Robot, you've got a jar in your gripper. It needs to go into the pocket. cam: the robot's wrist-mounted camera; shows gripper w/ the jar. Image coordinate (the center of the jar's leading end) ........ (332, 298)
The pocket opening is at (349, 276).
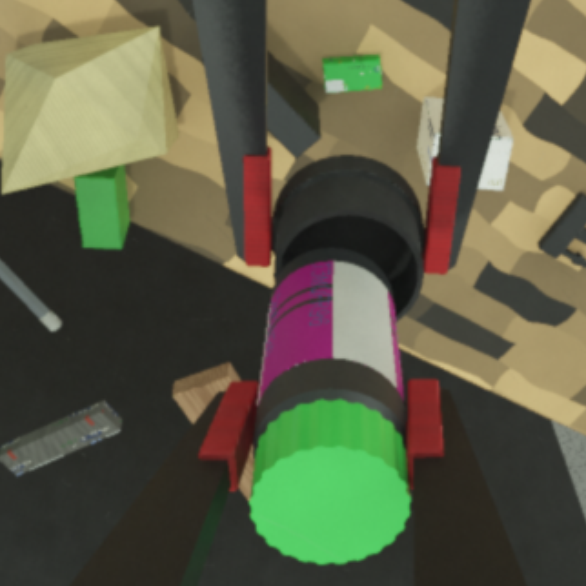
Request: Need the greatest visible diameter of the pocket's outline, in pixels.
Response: 138

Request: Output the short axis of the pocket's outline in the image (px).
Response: 116

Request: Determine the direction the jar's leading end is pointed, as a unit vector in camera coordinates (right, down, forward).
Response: [-0.07, -0.56, 0.83]

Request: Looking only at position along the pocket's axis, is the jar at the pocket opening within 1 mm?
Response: yes

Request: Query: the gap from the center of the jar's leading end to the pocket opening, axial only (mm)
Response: 1.0

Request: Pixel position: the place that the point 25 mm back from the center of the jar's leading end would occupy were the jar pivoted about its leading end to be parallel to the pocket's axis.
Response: (332, 366)

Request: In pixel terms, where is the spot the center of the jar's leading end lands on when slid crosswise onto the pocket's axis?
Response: (349, 279)

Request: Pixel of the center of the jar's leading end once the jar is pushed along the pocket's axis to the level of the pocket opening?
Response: (332, 295)

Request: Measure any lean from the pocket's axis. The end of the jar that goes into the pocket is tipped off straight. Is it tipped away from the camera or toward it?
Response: away

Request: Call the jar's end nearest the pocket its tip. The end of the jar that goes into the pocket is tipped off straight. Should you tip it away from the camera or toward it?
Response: toward

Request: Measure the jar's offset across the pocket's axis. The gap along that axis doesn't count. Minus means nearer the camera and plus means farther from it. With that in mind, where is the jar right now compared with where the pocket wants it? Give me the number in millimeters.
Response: +5.1 mm
